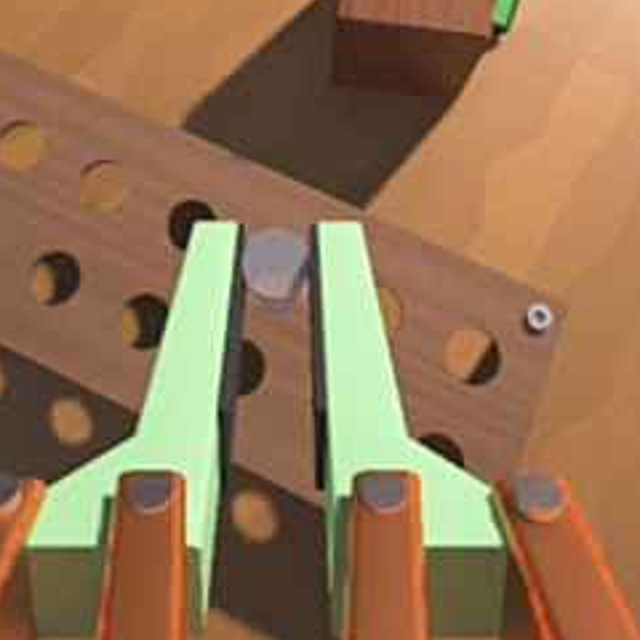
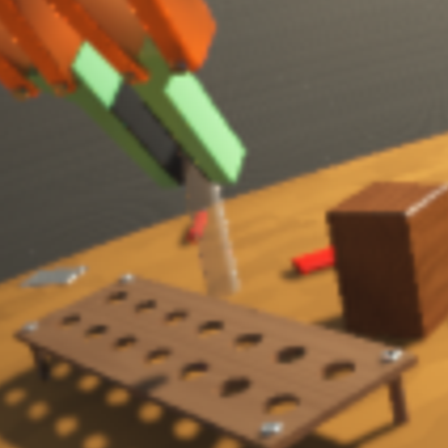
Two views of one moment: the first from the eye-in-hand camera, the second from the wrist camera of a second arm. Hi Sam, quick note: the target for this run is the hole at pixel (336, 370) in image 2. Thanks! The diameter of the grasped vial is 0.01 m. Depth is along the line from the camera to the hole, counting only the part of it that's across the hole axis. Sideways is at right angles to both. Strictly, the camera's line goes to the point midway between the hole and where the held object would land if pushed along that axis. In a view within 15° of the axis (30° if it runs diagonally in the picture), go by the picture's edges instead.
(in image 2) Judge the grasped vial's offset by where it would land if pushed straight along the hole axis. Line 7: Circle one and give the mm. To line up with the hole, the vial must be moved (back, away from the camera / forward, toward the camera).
Forward, toward the camera, 31 mm
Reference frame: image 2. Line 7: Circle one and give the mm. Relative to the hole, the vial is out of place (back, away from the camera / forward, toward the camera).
Back, away from the camera, 31 mm
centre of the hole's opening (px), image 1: (473,356)
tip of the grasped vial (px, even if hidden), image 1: (280,289)
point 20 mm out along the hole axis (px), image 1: (491,354)
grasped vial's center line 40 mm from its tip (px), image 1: (277,267)
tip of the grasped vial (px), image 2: (223,292)
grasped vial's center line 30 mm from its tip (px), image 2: (204,200)
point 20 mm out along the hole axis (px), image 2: (324,307)
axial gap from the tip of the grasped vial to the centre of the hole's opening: 20 mm
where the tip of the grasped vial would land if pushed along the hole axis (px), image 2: (237,350)
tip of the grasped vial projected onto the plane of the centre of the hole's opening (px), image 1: (282,297)
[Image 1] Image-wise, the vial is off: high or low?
High
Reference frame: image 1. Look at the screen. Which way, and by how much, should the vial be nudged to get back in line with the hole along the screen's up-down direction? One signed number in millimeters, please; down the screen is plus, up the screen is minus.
+12 mm
